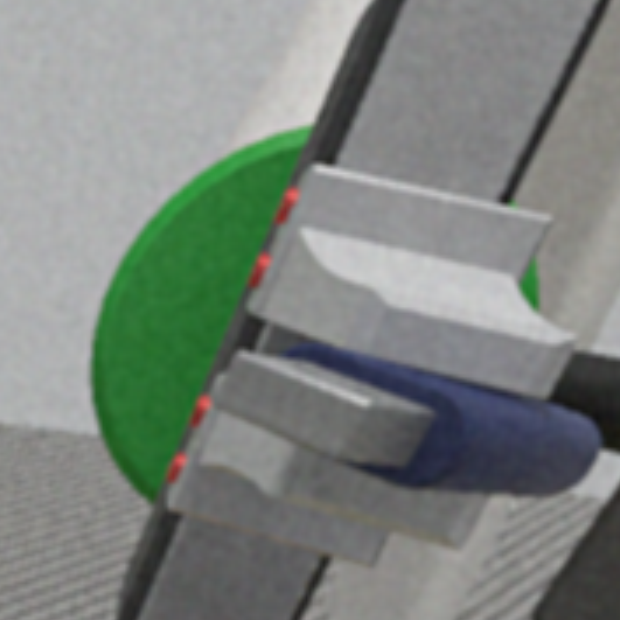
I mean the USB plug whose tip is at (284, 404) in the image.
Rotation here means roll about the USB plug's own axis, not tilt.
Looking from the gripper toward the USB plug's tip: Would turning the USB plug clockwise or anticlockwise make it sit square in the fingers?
clockwise

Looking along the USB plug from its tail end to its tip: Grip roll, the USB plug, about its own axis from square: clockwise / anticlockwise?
anticlockwise

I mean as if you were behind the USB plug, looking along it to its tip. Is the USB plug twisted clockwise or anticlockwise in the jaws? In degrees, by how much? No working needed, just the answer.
anticlockwise, 4 deg
